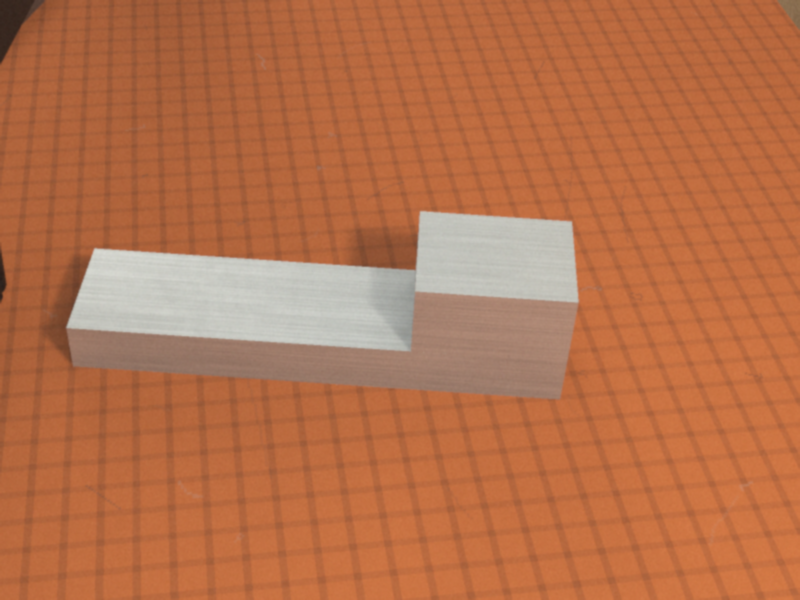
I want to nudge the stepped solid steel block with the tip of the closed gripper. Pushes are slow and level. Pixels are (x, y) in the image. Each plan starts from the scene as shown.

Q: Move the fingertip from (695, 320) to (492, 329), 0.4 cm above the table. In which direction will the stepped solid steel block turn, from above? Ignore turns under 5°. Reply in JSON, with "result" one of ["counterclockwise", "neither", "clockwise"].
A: {"result": "neither"}

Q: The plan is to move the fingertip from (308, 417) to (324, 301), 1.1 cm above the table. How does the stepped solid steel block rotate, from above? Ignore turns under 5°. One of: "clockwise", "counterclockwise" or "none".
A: clockwise

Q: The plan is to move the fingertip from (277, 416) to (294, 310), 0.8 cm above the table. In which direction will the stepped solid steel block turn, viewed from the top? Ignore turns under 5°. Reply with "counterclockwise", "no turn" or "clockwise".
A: clockwise

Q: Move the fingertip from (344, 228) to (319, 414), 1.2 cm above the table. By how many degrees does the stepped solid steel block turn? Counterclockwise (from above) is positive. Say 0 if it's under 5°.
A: 54

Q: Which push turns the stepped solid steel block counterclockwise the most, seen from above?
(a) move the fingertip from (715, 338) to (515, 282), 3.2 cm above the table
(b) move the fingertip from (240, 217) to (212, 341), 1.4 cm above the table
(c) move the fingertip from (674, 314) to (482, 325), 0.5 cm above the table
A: (b)

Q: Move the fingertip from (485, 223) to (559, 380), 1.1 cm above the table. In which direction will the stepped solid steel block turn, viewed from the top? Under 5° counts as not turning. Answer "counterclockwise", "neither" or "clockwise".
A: clockwise

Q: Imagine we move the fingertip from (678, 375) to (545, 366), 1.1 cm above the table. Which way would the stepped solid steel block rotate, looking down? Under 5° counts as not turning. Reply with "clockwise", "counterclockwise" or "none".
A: none

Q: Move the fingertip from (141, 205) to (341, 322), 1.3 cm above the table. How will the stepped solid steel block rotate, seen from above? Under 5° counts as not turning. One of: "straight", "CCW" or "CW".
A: CCW

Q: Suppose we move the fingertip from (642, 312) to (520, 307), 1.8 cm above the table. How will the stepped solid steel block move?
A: It slides along with almost no turn.

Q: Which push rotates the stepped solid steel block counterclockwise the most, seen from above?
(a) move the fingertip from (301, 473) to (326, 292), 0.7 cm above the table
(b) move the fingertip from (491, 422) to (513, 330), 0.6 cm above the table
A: (b)
